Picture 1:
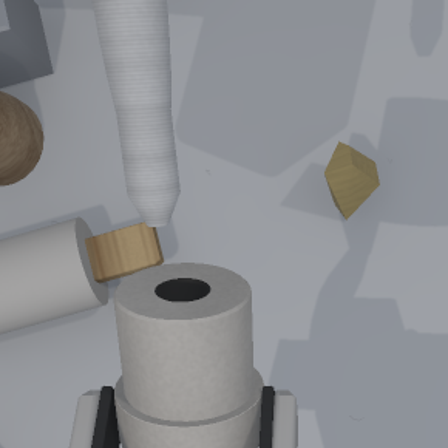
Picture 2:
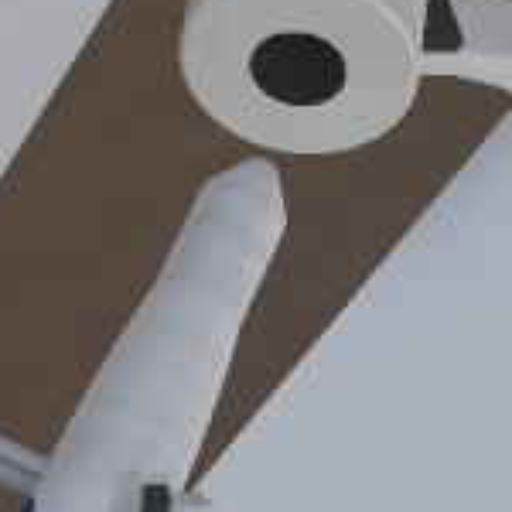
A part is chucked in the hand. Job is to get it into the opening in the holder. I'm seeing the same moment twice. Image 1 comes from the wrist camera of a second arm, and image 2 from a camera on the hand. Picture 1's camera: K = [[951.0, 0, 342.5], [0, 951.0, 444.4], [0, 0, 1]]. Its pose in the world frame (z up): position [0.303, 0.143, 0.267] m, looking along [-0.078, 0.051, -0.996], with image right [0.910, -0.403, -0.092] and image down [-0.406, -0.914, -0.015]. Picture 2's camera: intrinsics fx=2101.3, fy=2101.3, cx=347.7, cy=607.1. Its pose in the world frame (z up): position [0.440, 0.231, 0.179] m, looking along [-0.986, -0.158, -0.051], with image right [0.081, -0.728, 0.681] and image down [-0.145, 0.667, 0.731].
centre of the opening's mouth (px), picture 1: [182, 289]
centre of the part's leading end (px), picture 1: [158, 225]
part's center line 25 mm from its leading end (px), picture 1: [132, 24]
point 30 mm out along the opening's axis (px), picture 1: [166, 66]
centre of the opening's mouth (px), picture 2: [298, 69]
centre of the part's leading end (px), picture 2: [260, 171]
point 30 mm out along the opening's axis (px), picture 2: [254, 359]
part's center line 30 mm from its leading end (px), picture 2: [121, 465]
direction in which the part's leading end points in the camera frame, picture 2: [0.31, -0.81, 0.51]
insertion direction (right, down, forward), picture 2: [0.09, -0.84, 0.54]
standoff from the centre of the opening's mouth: 9.0 mm
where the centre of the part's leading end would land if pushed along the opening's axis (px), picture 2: [273, 90]
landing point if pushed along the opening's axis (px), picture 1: [163, 285]
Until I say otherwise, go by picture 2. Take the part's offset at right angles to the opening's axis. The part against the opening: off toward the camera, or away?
away
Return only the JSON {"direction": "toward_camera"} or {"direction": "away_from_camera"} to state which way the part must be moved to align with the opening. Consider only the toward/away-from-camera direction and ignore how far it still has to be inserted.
{"direction": "toward_camera"}
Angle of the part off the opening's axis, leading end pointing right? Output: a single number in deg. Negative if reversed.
13
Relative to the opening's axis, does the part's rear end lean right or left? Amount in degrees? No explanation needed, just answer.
left, 13 deg
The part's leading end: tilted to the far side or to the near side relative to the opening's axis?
near side
